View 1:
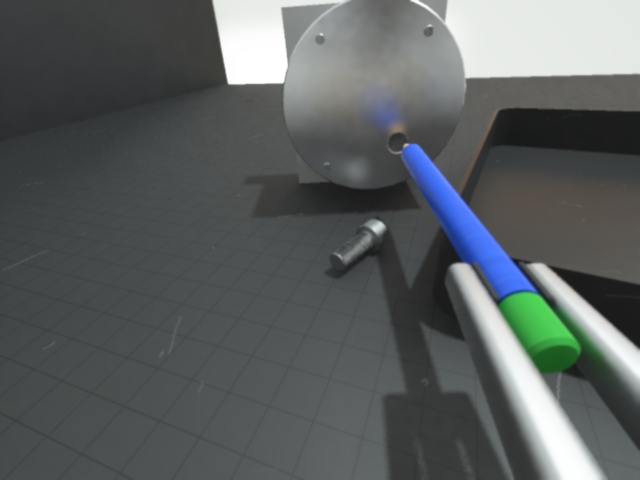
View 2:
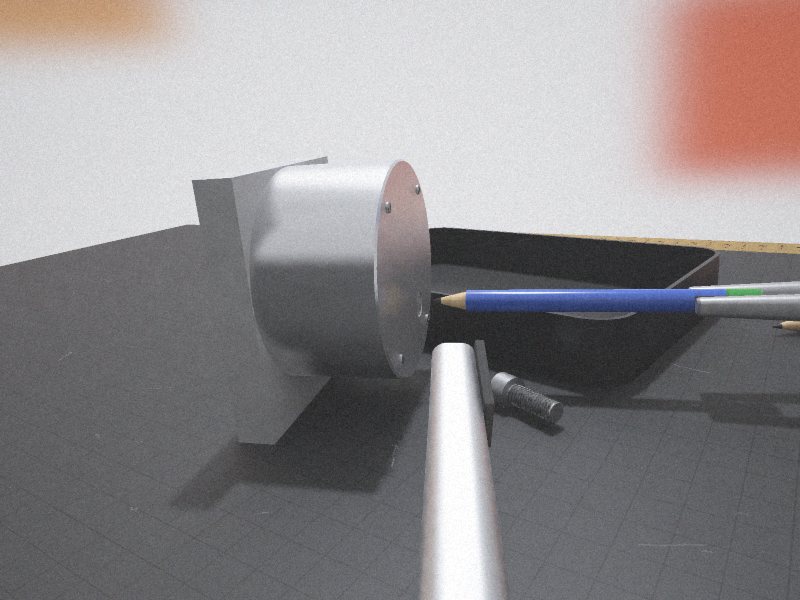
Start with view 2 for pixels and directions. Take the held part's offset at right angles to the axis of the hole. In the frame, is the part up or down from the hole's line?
It's up from the line in the frame.
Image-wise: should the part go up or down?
Down
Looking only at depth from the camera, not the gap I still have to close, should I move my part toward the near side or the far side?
Toward the near side.
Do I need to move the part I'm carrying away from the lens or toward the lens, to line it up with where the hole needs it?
I need to move it toward the lens.
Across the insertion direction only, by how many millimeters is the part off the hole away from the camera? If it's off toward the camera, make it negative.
+2 mm
